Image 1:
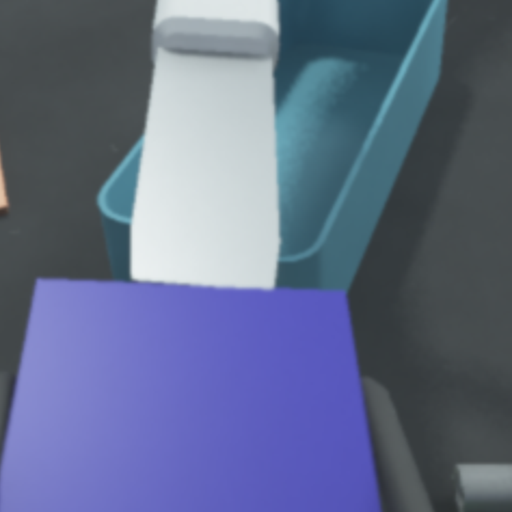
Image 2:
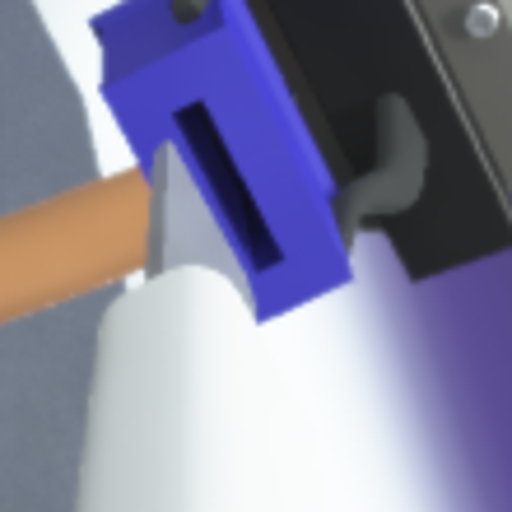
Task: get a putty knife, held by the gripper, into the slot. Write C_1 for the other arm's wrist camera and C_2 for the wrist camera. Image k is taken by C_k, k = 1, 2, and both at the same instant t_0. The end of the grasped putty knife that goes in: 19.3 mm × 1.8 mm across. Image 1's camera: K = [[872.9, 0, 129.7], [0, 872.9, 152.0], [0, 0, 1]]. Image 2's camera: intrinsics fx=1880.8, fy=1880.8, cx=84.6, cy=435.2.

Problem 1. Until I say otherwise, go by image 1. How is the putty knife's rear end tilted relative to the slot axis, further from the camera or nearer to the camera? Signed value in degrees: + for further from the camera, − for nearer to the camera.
+1
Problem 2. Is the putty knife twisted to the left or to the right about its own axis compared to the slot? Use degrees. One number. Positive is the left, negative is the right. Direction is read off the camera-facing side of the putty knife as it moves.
-1
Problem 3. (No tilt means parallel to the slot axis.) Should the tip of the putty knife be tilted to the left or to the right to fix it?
The tip should be tilted to the right.
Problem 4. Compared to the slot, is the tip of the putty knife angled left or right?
Left.
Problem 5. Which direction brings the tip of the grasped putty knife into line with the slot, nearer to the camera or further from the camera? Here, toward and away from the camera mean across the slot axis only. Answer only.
Nearer
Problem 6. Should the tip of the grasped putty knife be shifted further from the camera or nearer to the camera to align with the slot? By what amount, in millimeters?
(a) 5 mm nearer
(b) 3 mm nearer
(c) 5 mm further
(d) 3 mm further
b
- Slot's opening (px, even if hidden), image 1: (187, 331)
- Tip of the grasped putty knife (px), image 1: (202, 287)
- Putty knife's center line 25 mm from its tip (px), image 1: (208, 159)
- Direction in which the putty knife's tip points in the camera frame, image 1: [-0.10, 0.63, -0.77]
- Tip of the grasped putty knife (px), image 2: (204, 209)
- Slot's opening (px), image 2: (229, 188)
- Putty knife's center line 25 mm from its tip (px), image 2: (206, 280)
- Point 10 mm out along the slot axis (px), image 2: (234, 214)
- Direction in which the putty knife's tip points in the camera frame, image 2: [0.05, -0.38, 0.92]
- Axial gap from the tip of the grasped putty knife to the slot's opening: 9 mm
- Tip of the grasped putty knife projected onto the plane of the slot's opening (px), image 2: (201, 185)
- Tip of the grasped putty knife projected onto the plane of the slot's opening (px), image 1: (202, 346)
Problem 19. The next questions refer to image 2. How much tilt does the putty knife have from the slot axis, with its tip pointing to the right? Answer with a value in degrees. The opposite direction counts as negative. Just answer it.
+2
